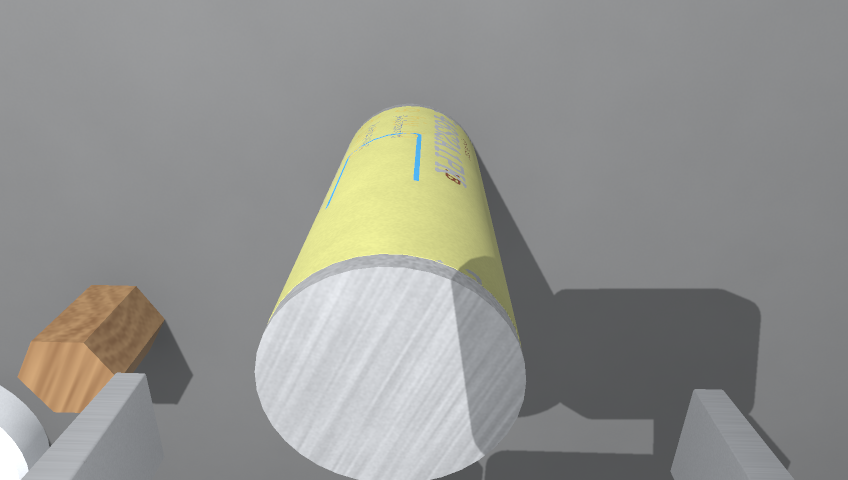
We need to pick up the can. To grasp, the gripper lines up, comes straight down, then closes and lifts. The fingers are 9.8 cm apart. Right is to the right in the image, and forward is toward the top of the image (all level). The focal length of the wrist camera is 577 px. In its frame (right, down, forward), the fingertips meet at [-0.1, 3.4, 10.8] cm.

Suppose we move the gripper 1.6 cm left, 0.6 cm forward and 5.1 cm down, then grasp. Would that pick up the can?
Yes.
